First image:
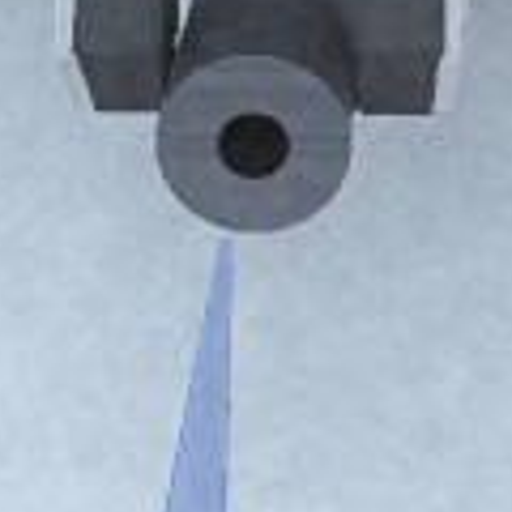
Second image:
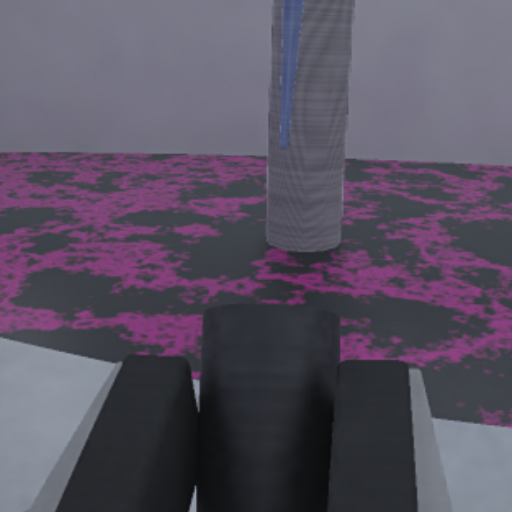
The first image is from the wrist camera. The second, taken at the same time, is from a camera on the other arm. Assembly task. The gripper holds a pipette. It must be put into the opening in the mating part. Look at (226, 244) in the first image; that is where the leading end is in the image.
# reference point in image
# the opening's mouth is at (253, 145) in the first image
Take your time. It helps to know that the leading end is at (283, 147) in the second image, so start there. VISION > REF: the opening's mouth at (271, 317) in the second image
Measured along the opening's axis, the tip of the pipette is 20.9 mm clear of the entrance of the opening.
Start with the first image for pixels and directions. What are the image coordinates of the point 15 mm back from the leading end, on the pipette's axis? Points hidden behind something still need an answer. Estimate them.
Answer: (212, 360)
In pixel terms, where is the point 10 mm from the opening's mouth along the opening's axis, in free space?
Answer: (246, 197)
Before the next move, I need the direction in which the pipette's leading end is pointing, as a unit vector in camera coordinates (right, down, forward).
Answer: [-0.01, -0.69, 0.73]
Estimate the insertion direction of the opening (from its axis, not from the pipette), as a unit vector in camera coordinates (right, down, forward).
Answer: [-0.01, -0.64, 0.77]
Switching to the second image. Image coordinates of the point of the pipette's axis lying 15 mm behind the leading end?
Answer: (290, 49)
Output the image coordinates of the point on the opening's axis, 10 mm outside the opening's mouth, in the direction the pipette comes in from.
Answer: (275, 235)
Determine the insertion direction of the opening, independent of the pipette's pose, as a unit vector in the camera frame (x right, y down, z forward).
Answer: [0.00, 0.95, -0.30]
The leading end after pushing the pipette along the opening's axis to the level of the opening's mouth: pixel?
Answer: (276, 315)
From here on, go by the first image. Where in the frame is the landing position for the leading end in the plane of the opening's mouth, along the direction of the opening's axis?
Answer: (244, 130)
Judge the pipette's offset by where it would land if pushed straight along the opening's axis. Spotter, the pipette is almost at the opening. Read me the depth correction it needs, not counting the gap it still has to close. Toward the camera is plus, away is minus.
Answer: -1.3 mm
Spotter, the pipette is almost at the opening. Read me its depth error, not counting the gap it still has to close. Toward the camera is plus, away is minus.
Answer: +1.3 mm
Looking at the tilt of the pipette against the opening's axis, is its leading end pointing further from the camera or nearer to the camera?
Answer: Nearer
